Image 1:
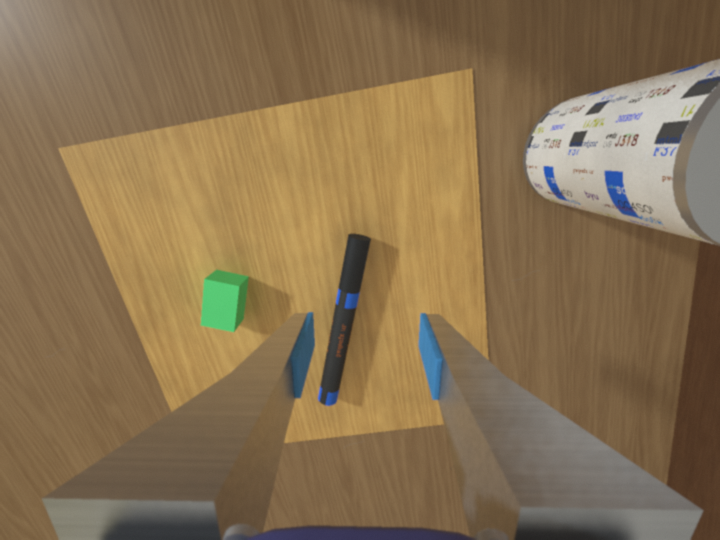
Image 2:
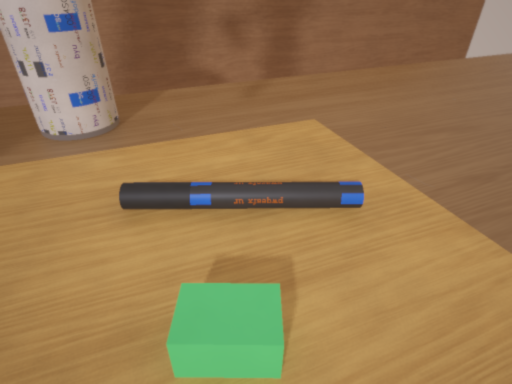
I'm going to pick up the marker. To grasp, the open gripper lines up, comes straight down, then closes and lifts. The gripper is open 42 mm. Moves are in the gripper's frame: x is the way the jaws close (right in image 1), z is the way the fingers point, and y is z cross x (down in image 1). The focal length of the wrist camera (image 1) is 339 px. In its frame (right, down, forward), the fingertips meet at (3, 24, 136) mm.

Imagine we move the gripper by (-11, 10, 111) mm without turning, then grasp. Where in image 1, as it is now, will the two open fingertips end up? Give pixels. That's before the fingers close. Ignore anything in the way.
(322, 265) and (381, 265)

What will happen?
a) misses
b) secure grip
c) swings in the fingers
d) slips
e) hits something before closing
b
